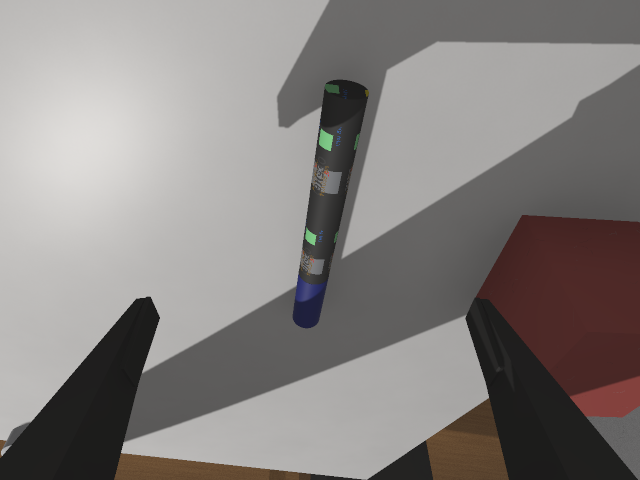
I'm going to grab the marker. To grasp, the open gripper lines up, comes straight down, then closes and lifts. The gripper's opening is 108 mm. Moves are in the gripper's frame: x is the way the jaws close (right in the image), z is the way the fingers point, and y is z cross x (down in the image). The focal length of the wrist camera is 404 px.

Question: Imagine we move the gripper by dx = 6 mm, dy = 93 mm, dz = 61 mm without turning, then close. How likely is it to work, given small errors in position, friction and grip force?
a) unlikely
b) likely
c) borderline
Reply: a

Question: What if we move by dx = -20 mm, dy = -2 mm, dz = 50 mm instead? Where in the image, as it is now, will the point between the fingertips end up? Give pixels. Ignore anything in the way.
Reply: (267, 209)

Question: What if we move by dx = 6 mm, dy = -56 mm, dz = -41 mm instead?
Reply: (347, 307)

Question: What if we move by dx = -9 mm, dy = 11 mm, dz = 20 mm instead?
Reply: (291, 282)

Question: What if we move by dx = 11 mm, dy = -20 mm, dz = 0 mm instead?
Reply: (348, 267)

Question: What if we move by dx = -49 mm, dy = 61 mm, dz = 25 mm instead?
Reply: (214, 340)

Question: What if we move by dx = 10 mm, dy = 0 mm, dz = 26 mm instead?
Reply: (338, 252)

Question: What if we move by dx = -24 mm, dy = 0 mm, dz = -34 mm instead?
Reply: (228, 404)

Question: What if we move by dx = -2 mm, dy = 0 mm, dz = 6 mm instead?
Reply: (308, 294)
